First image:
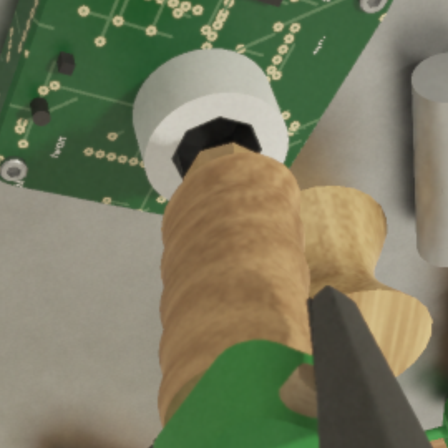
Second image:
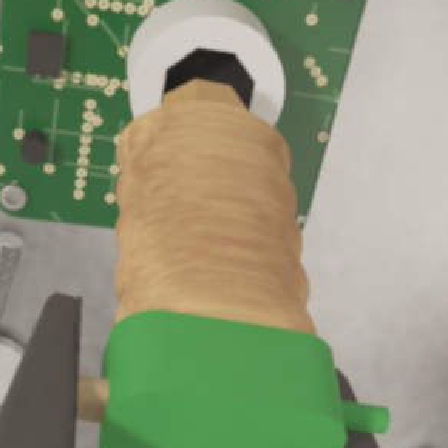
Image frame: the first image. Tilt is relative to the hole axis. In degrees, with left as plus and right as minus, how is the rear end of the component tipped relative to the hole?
+9.3°
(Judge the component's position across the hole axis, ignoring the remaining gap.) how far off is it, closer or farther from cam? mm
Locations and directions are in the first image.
closer, 2.0 mm
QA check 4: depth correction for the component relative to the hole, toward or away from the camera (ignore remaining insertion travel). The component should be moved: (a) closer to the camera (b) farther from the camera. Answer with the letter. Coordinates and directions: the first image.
b
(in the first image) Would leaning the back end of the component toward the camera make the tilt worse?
Yes
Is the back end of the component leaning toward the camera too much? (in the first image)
Yes
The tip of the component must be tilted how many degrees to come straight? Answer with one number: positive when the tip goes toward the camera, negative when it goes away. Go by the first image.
+9.1°
